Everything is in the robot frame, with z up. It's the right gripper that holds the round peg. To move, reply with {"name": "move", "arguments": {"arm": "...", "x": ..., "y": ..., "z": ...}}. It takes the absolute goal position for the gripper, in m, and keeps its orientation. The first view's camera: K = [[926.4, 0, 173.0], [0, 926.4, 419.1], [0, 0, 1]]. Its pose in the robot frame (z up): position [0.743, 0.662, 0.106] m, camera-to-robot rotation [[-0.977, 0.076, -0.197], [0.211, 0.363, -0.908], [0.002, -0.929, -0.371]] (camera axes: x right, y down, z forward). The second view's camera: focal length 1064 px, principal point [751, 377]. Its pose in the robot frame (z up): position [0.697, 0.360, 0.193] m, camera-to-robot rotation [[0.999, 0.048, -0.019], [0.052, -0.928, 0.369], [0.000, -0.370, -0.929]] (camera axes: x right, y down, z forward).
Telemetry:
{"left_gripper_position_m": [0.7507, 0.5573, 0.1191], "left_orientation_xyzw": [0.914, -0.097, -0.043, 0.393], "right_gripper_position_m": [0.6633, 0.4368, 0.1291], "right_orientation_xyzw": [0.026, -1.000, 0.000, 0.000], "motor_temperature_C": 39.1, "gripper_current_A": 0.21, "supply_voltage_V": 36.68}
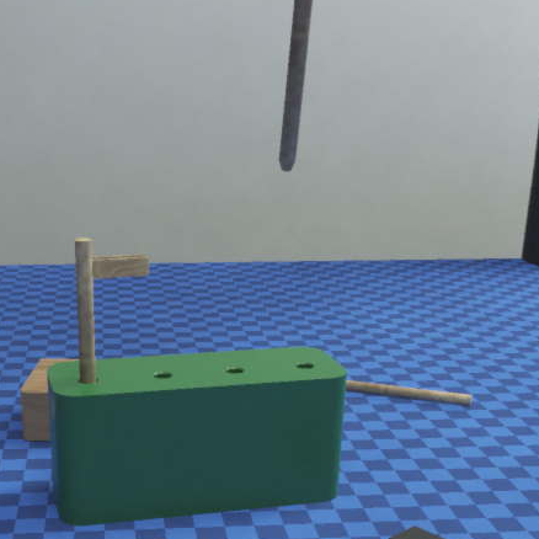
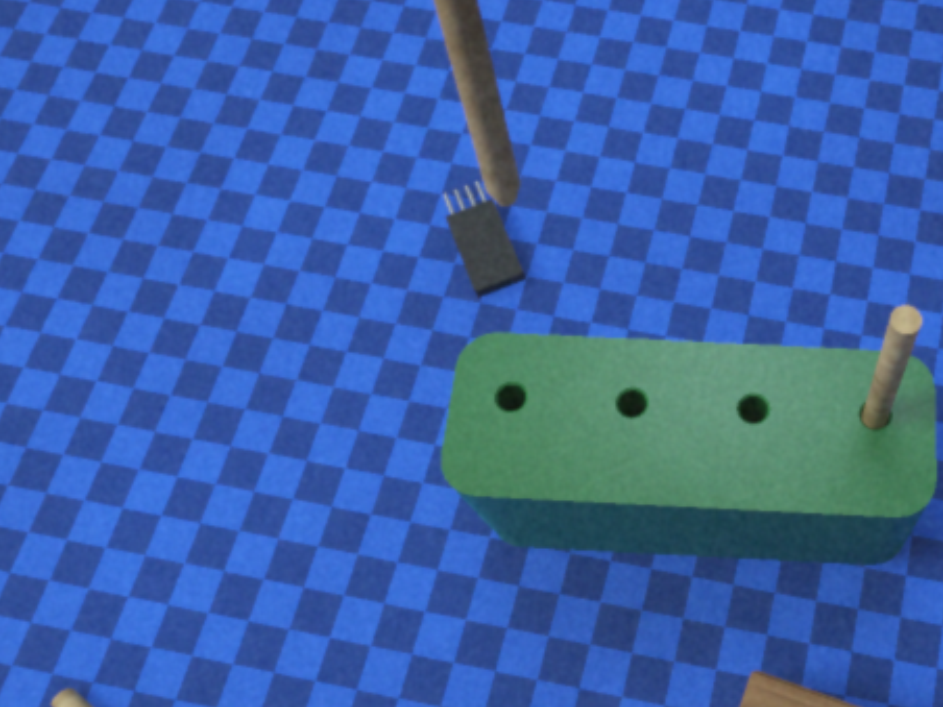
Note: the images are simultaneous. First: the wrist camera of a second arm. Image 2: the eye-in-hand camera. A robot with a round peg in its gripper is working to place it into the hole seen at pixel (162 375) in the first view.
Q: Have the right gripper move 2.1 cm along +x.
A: {"name": "move", "arguments": {"arm": "right", "x": 0.6843, "y": 0.4368, "z": 0.1291}}
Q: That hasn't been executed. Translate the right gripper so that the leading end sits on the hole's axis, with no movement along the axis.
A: {"name": "move", "arguments": {"arm": "right", "x": 0.6947, "y": 0.4307, "z": 0.1291}}
